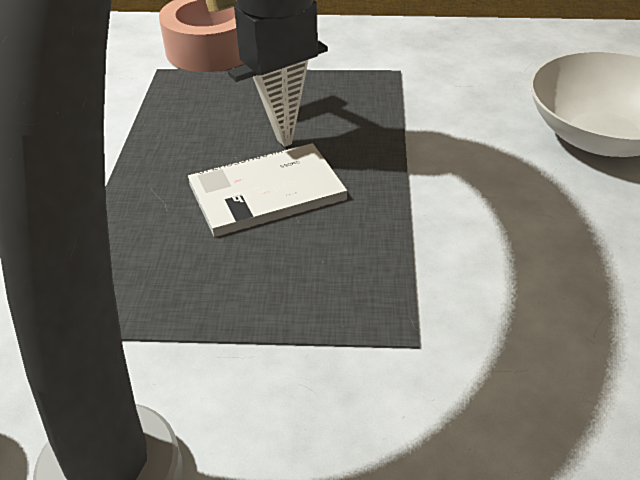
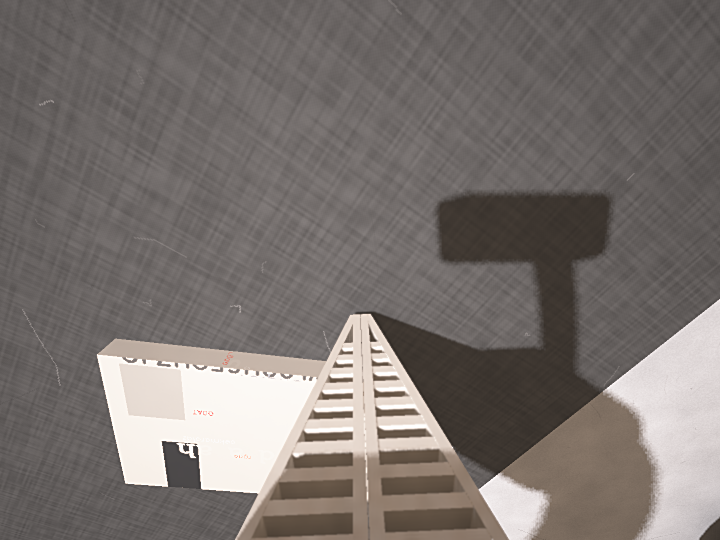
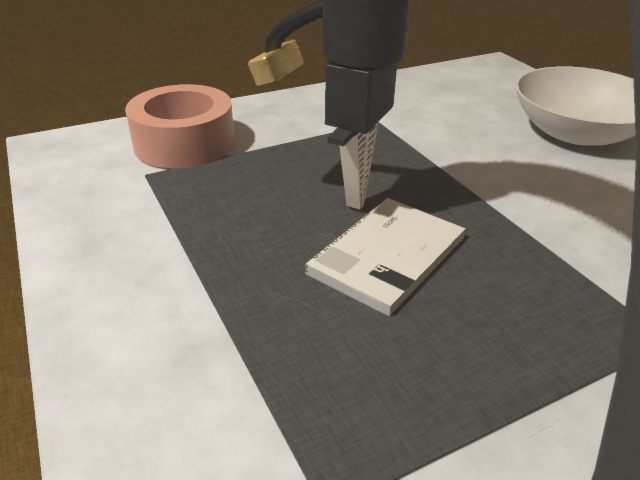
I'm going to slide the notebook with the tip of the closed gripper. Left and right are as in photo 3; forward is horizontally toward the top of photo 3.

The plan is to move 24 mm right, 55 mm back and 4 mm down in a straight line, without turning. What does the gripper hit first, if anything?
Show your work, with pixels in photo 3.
Path of the gripper's tip: [355, 205] to [384, 243]
Height above the table: 4 mm to 0 mm
After 18 mm, a finger hits the notebook at [367, 214].
Answer: The notebook
